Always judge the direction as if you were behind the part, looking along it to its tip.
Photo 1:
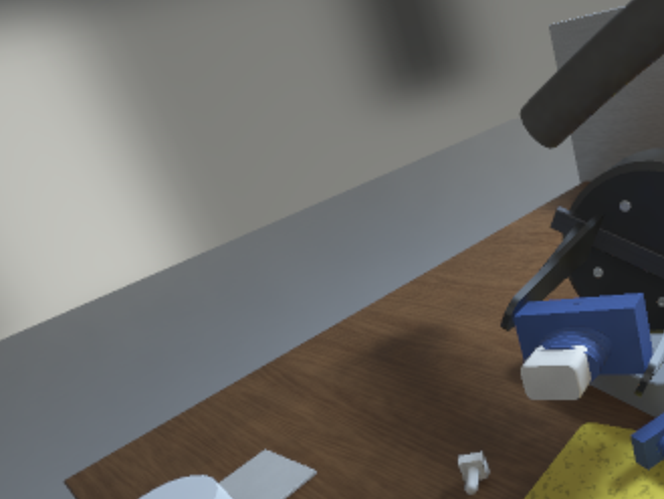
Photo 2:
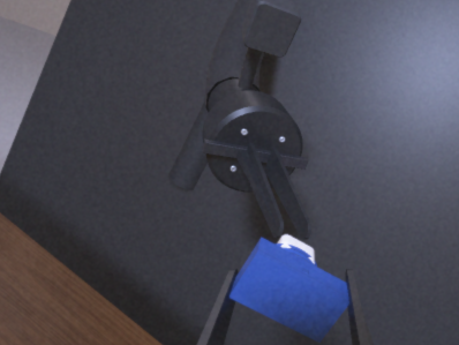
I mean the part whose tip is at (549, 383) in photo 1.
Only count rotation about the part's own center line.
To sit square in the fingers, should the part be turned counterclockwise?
Yes
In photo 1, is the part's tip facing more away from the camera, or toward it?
Toward
